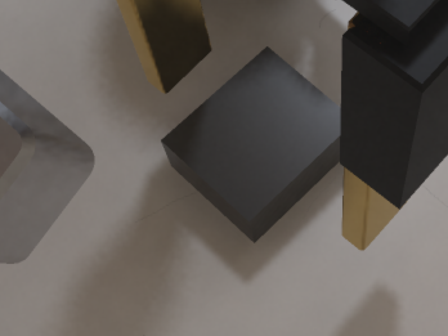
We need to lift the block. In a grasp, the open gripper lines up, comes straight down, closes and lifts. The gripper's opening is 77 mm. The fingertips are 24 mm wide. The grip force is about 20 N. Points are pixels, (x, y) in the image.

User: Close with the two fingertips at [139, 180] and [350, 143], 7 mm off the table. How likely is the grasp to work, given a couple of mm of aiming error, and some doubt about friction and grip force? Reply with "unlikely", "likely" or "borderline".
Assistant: borderline
